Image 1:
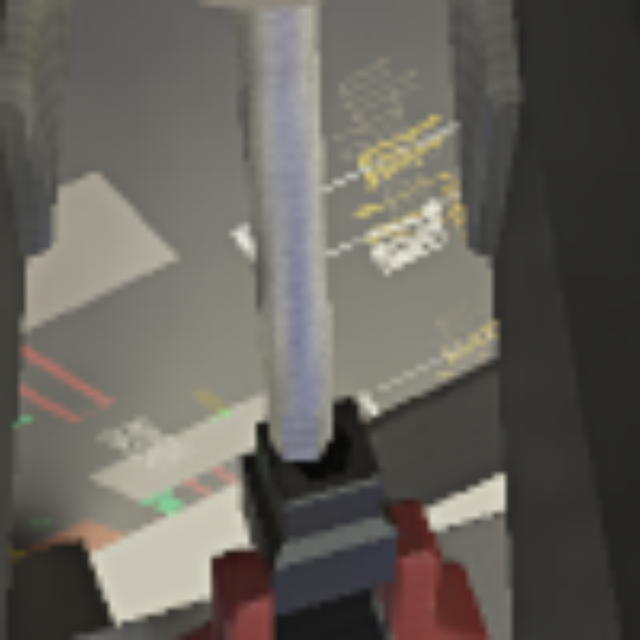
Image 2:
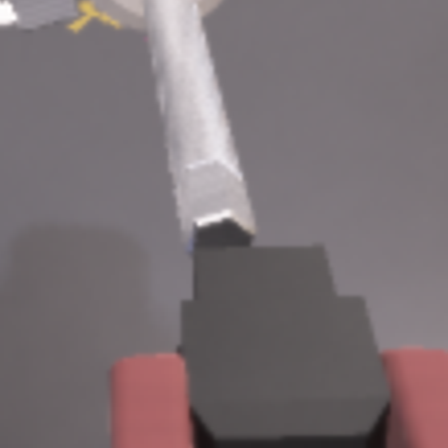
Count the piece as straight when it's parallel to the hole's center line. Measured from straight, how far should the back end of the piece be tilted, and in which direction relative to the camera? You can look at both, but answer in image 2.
2°, toward the camera
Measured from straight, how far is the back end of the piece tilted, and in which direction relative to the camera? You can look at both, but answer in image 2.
2°, away from the camera
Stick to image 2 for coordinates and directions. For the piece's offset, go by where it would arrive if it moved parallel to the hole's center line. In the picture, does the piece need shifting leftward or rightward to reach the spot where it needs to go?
It needs shifting rightward.
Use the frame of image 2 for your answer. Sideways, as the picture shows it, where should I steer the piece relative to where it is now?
Further right
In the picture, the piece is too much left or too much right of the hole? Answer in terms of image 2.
Too much left
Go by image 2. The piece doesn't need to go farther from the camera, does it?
Yes, it does.
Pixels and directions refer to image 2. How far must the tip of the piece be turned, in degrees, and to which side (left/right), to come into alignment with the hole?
2 degrees, left
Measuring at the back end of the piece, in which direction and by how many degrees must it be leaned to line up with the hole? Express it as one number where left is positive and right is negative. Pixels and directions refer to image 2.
-2°
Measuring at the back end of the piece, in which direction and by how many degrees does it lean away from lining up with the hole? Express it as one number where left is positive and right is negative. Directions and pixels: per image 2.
+2°
